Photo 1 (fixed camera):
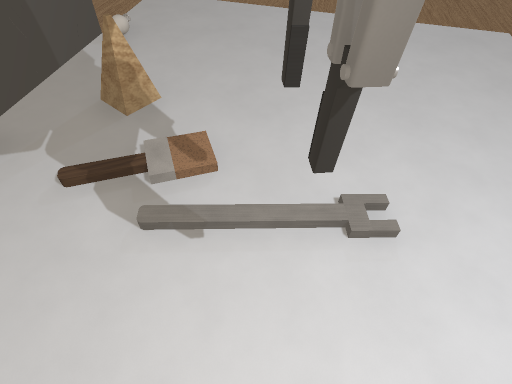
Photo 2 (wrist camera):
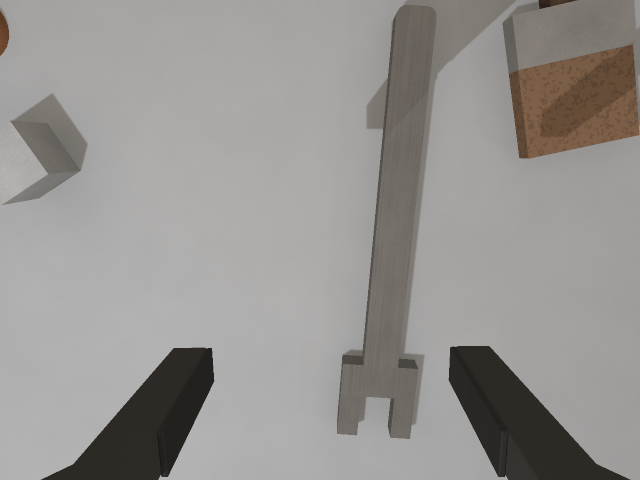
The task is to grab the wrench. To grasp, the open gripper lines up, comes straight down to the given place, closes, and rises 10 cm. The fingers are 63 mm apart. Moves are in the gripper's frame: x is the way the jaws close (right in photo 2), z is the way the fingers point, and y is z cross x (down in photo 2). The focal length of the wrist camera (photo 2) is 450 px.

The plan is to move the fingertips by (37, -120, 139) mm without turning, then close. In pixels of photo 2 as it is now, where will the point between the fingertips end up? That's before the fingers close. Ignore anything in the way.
(399, 20)

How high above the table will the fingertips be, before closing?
4 mm

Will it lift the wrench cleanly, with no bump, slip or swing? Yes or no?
No
